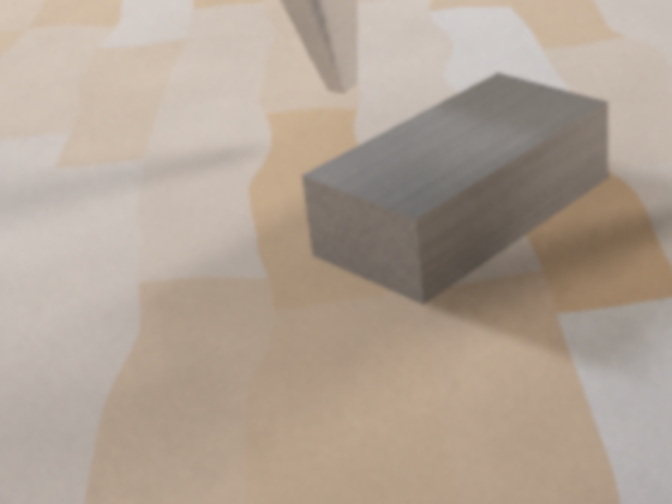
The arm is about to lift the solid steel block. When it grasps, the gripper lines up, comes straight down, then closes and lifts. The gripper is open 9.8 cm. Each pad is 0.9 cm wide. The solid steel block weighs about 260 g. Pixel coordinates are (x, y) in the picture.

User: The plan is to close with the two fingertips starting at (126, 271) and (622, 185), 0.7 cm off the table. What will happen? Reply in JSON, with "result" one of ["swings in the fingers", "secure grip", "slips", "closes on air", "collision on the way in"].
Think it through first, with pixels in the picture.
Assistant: Way in: clear.
The fingers overlap it by 1.1 cm from their tips.
They meet a corner or a slope.
That's too steep for friction to hold.
Answer: {"result": "slips"}
